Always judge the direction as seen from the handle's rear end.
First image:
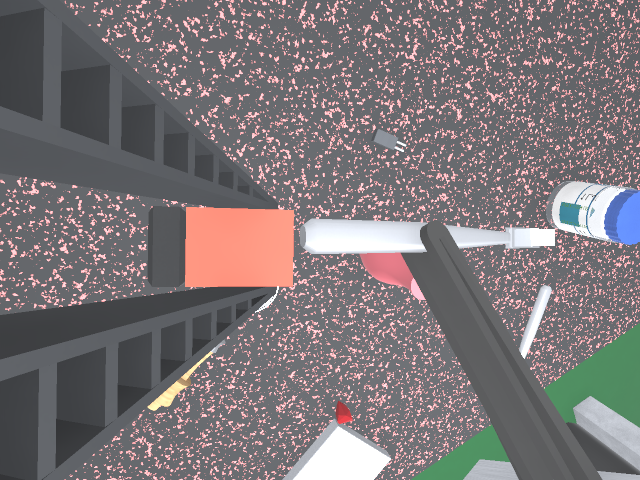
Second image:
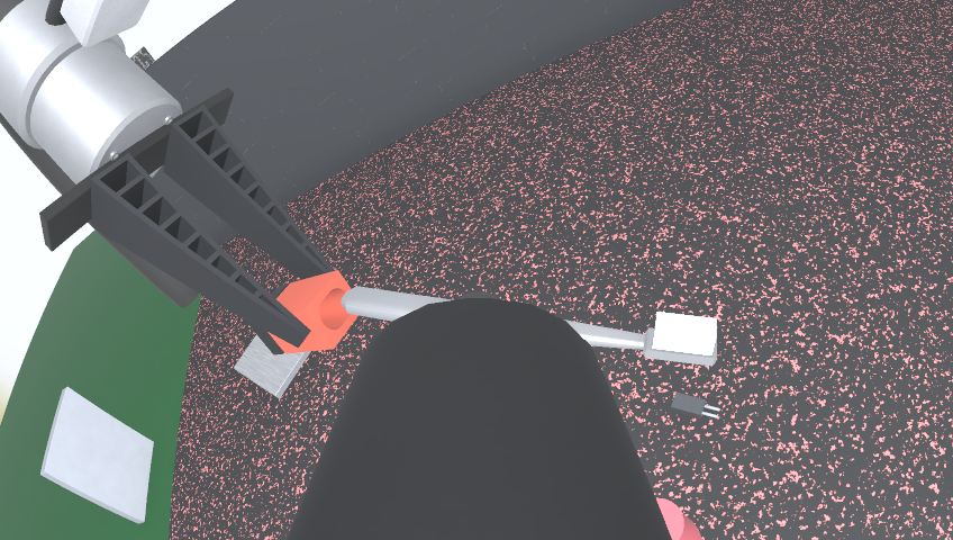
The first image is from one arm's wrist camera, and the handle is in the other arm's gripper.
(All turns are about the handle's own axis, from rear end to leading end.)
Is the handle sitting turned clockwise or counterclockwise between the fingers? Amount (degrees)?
20° counterclockwise
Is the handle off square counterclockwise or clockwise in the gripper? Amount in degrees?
20° counterclockwise
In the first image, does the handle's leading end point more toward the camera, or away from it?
toward
